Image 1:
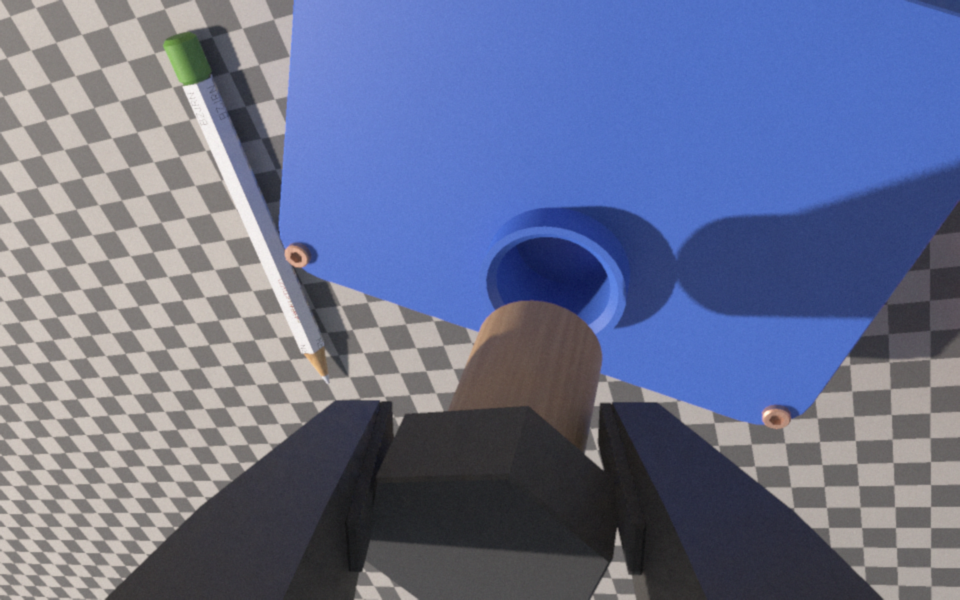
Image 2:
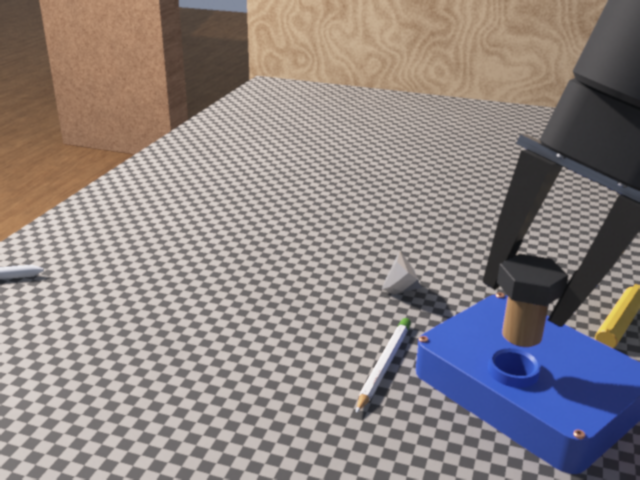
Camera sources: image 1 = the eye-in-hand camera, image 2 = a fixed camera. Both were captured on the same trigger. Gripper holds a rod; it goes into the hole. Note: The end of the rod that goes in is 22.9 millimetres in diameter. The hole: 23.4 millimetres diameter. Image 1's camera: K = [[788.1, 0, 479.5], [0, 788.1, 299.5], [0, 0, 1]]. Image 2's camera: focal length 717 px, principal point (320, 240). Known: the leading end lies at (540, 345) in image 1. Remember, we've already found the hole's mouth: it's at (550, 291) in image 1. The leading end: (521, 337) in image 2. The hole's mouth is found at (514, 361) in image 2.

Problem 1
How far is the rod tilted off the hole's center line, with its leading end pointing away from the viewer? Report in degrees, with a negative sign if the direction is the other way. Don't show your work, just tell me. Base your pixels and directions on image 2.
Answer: 0
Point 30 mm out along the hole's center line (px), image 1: (520, 391)
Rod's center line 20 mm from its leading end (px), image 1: (518, 422)
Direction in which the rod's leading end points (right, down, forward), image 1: [0.24, -0.58, 0.78]
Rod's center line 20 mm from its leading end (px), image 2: (526, 309)
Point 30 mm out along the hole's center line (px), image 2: (522, 320)
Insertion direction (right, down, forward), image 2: [-0.01, 0.88, 0.48]
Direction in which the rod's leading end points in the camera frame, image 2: [-0.01, 0.88, 0.48]
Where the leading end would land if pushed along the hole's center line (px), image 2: (517, 362)
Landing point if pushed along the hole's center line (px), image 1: (557, 289)
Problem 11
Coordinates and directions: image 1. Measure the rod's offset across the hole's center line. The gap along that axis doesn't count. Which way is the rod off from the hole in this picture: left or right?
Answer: right
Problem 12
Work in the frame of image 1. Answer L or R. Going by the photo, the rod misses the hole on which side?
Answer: R
